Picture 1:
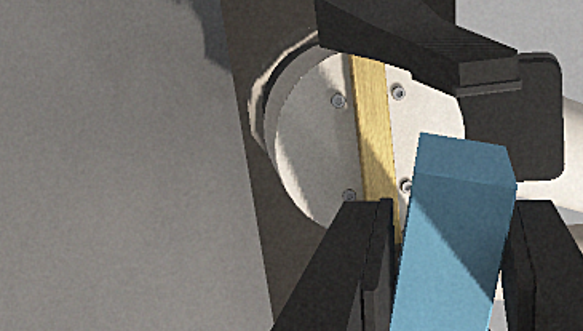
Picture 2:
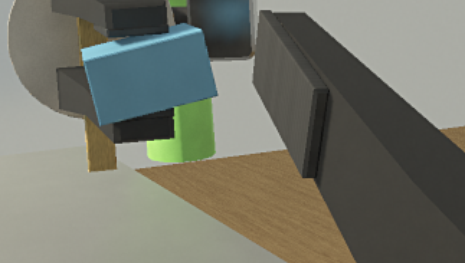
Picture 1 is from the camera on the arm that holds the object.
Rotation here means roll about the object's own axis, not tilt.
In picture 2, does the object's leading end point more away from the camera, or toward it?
toward
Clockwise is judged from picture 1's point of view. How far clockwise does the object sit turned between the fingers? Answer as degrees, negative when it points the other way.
10.1
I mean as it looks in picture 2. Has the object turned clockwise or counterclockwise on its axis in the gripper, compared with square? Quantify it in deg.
counterclockwise, 10.1 deg
